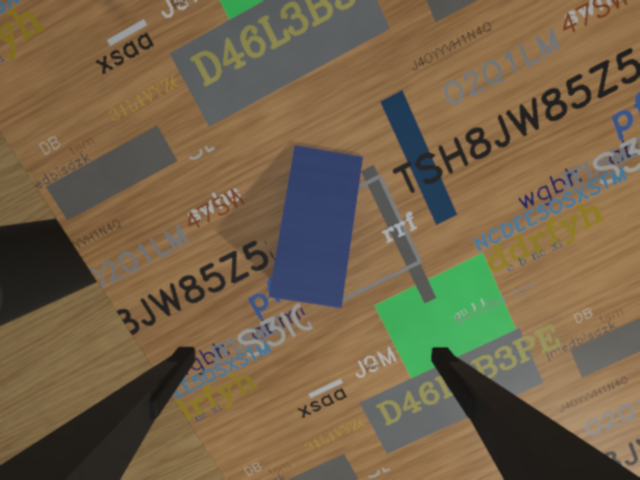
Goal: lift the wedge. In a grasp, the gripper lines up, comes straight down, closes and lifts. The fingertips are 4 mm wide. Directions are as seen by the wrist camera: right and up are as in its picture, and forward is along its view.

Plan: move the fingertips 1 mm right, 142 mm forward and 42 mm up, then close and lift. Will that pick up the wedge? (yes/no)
yes

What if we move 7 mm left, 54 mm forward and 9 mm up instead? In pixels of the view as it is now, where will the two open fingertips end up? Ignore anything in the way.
(218, 307) and (388, 307)

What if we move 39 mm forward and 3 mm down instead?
(222, 335) and (407, 335)
